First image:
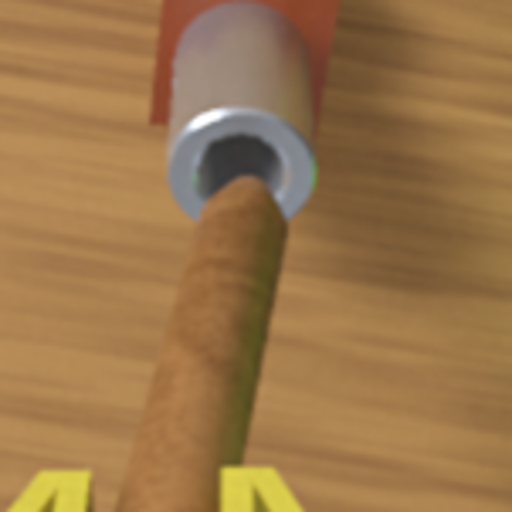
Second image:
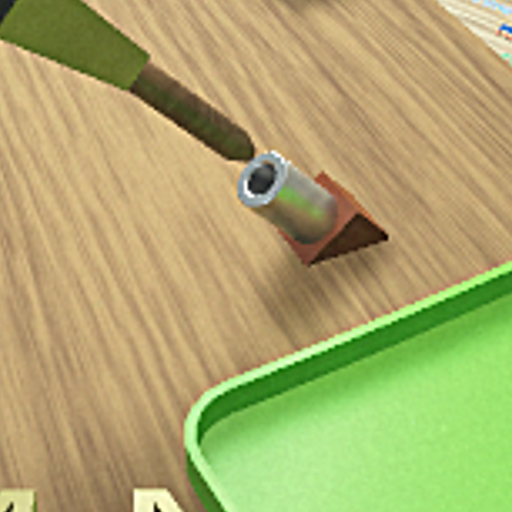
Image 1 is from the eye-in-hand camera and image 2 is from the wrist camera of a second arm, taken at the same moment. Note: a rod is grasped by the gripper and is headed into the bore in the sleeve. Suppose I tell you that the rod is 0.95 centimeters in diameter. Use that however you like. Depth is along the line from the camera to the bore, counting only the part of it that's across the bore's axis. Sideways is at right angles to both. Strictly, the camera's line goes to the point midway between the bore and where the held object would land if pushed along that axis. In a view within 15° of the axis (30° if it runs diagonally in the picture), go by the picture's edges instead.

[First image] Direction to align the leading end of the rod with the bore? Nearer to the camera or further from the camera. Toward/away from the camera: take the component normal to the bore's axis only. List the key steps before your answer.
The first image: tip at (250, 195), bore at (241, 174)
The second image: tip at (249, 155), bore at (260, 179)
Let g be the gap along the axis, d the offset away from the first image's camera, and s the offset to the right in the first image
s ≈ 1.1 mm
In the first image it looks 2.2 mm out along the axis: 0.55 g + 0.83 d = 2.2
In the second image it looks 6.1 mm out along the axis: 0.74 g + 0.04 d - 0.68 s = 6.1
Solving: g = 9.4 mm, d = -3.6 mm
Answer: Further

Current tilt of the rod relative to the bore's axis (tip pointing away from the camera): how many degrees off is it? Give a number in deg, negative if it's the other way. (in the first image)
-1

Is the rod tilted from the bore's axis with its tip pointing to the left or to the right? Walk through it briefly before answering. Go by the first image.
Tip at (250, 195)
30 mm back along its center line: (204, 385)
If it were straight, that would be at (250, 384)
The difference has a component of 45.6 px to the left
At about 11.06 px/mm, that's 45.6 / 11.06 = 4.1 mm
Its tail end leans asin(4.1 / 30) = 8° that way, so its tip points to the right
Answer: Right
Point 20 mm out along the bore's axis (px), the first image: (240, 283)
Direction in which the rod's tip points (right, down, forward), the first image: [0.13, -0.47, 0.87]
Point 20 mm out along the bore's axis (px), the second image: (215, 146)
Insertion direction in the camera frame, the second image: [0.66, 0.43, 0.62]
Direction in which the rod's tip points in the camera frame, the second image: [0.72, 0.47, 0.51]
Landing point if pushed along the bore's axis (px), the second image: (270, 170)
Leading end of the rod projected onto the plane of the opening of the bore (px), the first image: (250, 147)

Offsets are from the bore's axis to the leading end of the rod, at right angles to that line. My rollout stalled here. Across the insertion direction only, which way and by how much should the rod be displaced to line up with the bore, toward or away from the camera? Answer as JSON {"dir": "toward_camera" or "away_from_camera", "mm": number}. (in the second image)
{"dir": "away_from_camera", "mm": 1.2}
